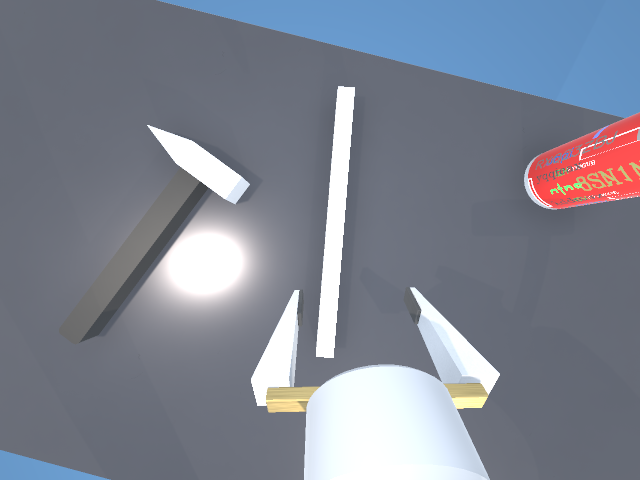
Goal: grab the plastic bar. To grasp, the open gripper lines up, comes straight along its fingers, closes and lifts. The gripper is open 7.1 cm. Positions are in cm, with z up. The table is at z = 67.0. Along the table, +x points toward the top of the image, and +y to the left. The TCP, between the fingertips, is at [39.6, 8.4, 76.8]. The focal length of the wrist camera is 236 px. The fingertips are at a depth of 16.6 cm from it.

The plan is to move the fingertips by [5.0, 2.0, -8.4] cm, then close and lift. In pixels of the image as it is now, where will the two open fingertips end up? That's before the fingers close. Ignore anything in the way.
[290, 232] and [356, 230]

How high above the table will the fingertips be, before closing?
1.4 cm

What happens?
It's held firmly, and lifts cleanly.

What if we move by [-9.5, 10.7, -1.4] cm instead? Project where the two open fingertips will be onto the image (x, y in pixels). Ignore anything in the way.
[161, 418] and [256, 416]

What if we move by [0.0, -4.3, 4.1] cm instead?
[379, 311] and [513, 308]
